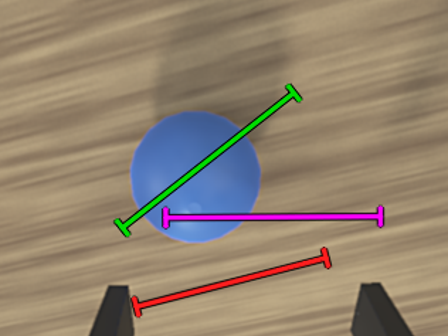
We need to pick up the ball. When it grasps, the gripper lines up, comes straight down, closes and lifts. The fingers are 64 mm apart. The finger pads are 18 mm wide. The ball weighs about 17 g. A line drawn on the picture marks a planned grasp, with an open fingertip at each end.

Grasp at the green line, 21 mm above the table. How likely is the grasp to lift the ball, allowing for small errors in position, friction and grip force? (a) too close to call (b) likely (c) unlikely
b
